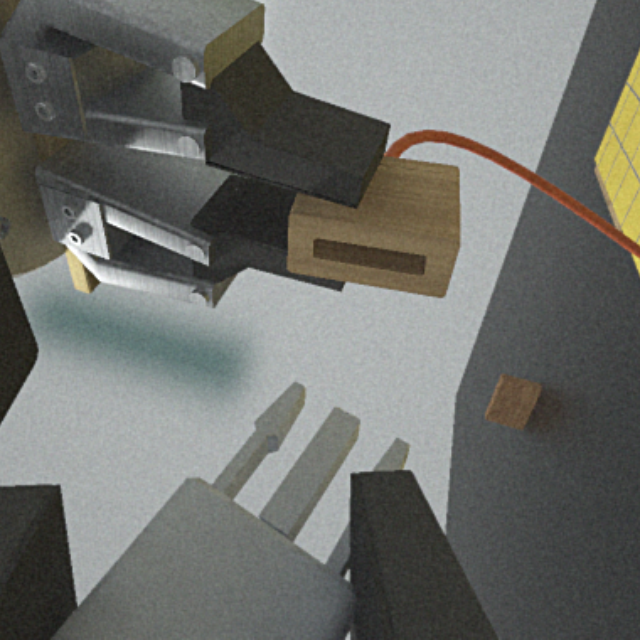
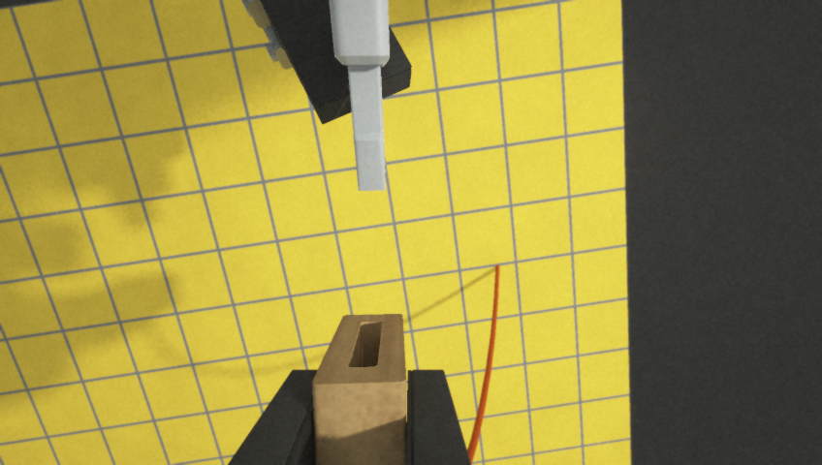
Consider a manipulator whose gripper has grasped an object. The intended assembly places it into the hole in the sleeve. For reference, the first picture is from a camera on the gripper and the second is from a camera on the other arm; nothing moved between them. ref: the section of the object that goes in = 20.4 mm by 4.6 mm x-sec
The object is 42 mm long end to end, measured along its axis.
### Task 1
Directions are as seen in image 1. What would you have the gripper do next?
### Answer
Swing the object's back end 21° to the right, pivoting on its tip. Shift the object 1 mm to the left and 2 mm nearer to the camera. Then push it straight in.

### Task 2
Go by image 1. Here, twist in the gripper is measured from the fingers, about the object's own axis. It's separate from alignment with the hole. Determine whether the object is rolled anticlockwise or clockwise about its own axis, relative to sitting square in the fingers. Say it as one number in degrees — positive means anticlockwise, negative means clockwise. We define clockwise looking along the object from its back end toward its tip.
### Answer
-1

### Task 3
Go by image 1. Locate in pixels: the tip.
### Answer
x=348, y=420

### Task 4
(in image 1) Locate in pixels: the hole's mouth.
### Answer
x=368, y=257

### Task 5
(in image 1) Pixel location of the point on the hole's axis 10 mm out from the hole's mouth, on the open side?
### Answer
x=362, y=295

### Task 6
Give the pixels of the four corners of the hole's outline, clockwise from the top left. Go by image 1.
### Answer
x=313, y=237, x=428, y=256, x=423, y=276, x=312, y=257

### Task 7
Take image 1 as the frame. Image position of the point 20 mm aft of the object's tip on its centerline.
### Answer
x=265, y=545

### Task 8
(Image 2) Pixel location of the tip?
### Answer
x=373, y=175

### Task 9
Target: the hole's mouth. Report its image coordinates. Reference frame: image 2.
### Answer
x=367, y=340

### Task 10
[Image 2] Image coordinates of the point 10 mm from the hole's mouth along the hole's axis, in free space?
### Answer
x=366, y=292

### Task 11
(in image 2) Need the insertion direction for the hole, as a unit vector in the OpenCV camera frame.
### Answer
[0.01, 1.00, 0.09]

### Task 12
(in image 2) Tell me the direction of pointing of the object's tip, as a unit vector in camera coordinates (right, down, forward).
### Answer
[0.01, 0.90, 0.45]

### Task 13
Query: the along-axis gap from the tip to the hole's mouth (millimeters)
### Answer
33

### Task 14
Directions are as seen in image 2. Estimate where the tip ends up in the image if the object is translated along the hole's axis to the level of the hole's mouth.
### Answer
x=376, y=338

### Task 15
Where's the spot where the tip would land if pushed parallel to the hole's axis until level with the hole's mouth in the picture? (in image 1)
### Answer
x=372, y=264
